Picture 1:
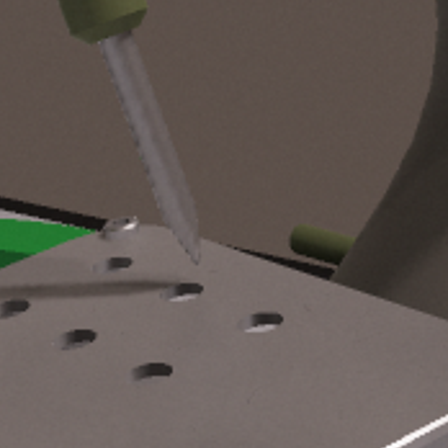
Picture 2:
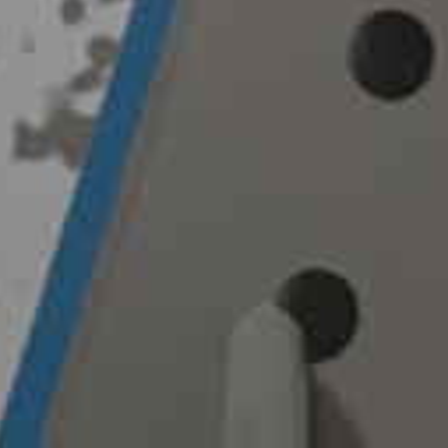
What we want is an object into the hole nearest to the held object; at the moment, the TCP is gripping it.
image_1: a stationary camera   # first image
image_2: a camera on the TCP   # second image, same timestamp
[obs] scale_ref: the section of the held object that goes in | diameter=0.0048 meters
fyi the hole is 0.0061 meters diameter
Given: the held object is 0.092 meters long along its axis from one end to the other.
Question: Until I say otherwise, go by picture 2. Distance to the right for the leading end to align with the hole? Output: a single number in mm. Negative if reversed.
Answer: 3.4
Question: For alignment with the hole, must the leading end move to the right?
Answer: yes
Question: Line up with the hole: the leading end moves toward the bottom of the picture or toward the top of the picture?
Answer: down
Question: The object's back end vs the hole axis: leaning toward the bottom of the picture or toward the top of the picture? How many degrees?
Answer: down, 16°
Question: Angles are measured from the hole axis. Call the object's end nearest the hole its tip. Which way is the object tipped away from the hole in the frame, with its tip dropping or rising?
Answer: rising
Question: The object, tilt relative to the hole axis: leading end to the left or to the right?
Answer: right
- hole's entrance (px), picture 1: (181, 292)
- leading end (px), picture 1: (198, 264)
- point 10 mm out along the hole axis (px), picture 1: (168, 224)
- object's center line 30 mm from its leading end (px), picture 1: (123, 59)
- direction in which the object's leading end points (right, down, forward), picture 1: [0.35, 0.94, 0.06]
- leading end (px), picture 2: (267, 304)
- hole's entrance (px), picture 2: (316, 317)
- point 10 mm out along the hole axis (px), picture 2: (331, 329)
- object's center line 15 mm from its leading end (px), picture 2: (266, 397)
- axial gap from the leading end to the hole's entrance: 2.7 mm
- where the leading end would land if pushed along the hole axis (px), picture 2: (264, 301)
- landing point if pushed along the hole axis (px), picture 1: (201, 282)
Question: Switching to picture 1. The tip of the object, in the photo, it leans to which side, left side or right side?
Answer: right
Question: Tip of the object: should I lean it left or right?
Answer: Left.
